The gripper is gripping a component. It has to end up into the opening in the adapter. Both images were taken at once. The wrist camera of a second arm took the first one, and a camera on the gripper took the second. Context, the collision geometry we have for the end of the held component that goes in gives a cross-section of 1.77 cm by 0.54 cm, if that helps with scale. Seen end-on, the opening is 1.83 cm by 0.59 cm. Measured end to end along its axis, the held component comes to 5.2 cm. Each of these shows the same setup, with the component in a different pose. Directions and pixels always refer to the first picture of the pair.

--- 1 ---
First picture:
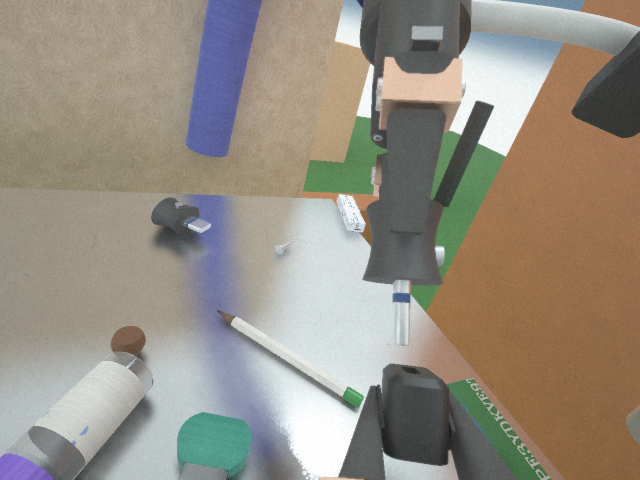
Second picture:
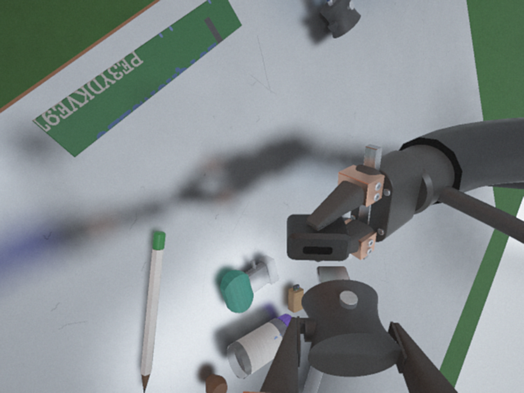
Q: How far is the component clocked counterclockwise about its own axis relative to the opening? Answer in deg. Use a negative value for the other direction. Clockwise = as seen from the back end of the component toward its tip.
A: 0
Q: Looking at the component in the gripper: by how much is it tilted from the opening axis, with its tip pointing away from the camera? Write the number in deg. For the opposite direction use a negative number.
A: 3
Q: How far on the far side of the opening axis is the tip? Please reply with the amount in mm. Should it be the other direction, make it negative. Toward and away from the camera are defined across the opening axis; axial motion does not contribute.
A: -7.7
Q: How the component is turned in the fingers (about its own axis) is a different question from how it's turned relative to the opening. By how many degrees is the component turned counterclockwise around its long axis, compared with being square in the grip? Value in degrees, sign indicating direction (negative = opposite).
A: 0
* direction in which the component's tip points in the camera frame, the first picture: [-0.07, 0.98, -0.19]

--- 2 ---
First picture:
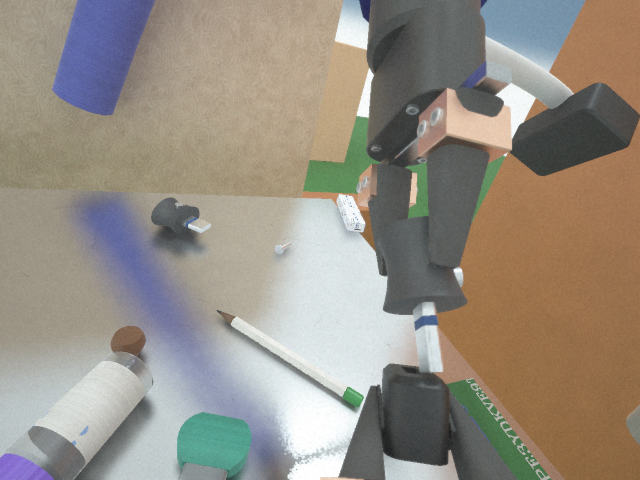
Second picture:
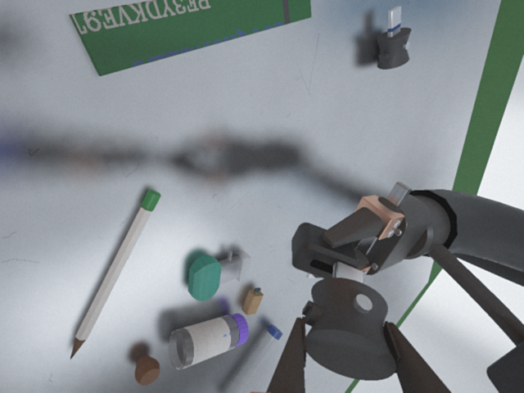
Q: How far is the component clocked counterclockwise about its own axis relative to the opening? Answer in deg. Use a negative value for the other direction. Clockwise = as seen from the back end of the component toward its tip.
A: 3
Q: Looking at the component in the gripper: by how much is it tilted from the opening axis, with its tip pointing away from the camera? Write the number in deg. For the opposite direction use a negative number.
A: -7
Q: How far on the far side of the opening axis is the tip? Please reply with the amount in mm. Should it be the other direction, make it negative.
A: -11.3
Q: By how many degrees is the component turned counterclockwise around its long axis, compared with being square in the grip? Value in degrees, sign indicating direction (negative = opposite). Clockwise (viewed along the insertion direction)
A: -19
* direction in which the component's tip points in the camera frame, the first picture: [0.02, 0.92, -0.38]

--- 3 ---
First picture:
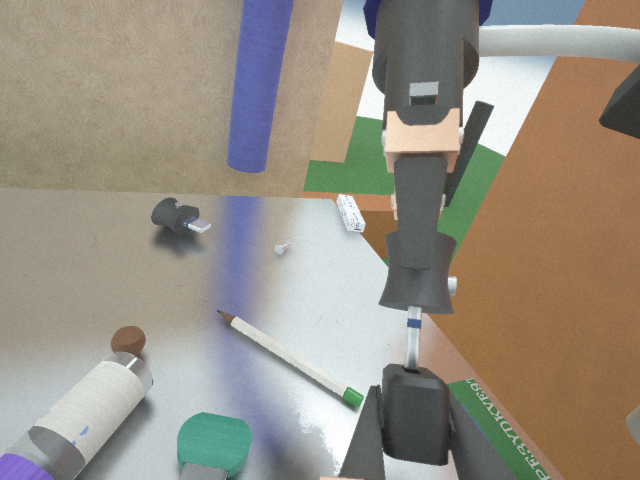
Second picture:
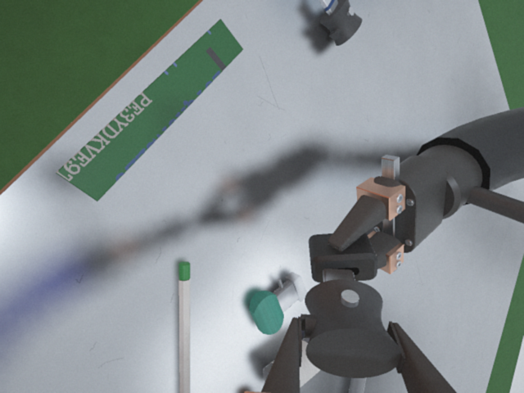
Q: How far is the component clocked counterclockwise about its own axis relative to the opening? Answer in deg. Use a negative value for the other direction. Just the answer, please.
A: -7
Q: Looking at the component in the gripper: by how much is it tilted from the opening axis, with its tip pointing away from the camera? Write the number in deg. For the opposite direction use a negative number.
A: -2
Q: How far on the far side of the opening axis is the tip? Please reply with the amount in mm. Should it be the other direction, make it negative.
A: 3.5
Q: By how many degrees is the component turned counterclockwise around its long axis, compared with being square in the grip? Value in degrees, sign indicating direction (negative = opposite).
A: 0
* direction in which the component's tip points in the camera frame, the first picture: [-0.14, 0.96, -0.26]

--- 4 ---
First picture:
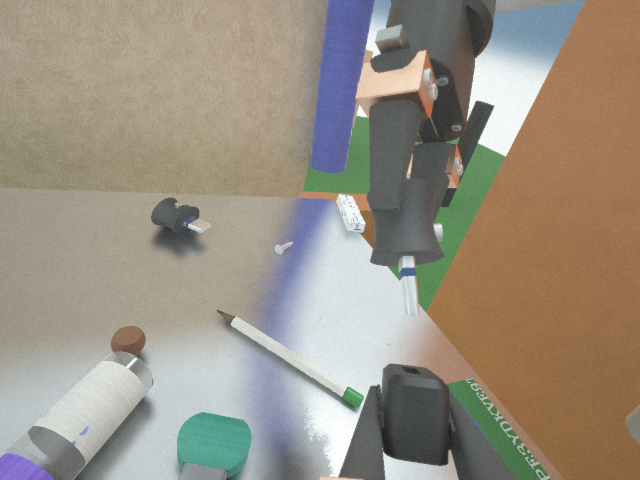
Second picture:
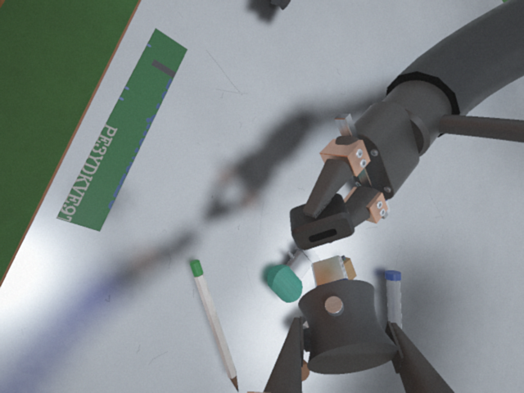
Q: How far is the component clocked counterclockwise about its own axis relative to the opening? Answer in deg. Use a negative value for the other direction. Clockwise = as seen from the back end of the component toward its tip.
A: -1
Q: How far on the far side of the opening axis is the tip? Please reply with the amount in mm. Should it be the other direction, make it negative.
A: 1.5
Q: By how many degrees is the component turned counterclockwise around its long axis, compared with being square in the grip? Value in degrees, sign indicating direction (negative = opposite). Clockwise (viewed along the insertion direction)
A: 22
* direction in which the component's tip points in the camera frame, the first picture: [0.03, 0.97, -0.24]

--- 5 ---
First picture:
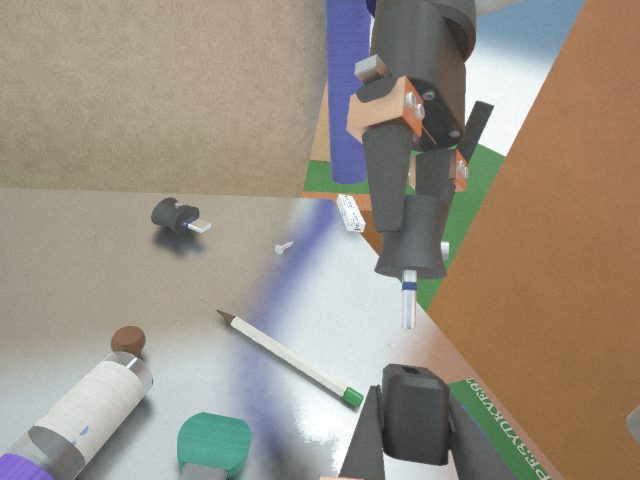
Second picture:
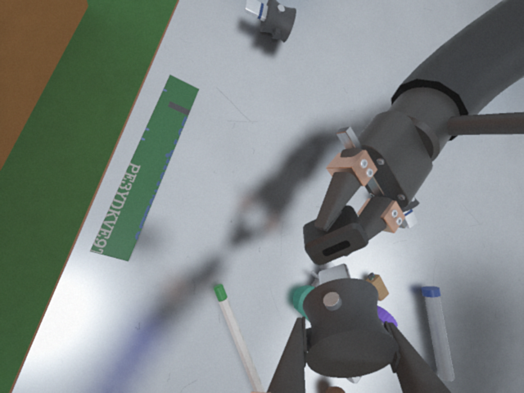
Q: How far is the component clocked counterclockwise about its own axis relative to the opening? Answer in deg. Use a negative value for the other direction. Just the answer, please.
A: -4
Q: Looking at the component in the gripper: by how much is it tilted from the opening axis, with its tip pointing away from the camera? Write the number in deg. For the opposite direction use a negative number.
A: 0
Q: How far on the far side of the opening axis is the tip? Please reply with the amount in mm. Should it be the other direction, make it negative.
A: 5.1
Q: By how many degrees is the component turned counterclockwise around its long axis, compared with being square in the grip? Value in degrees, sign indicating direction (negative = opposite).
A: 28
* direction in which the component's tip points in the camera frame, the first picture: [-0.10, 0.97, -0.23]

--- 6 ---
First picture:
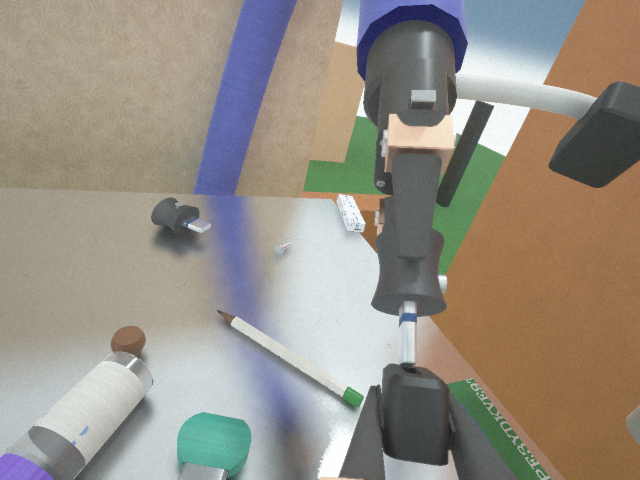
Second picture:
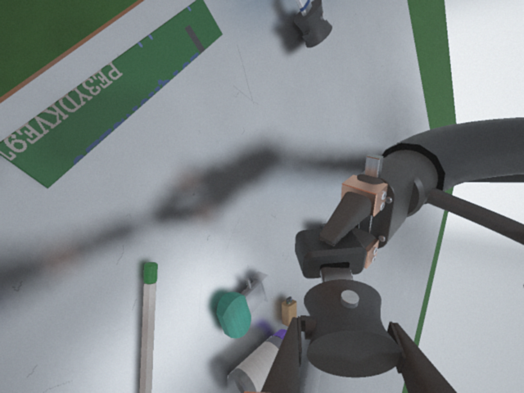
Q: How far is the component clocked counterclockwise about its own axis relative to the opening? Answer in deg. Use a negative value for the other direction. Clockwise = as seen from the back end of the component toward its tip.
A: 0
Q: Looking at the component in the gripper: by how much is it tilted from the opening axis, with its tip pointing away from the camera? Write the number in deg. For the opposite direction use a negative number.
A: -11
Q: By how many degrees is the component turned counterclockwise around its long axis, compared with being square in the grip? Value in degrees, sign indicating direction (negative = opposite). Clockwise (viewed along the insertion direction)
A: 0
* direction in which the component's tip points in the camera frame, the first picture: [-0.11, 0.90, -0.42]
